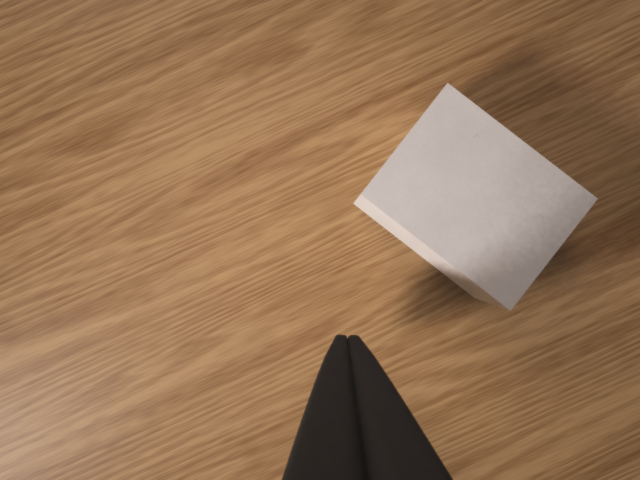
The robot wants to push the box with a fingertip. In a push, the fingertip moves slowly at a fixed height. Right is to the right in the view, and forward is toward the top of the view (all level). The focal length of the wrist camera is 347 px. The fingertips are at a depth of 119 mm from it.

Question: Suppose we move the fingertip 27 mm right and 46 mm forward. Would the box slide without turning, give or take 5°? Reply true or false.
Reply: false

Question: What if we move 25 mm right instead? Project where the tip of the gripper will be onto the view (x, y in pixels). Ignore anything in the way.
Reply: (420, 355)

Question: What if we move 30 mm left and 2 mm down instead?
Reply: (259, 352)

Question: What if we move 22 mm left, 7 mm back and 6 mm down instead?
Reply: (283, 370)

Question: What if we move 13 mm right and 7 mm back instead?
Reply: (384, 374)

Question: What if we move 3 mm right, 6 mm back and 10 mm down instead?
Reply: (352, 362)

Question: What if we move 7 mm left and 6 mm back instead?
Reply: (326, 373)
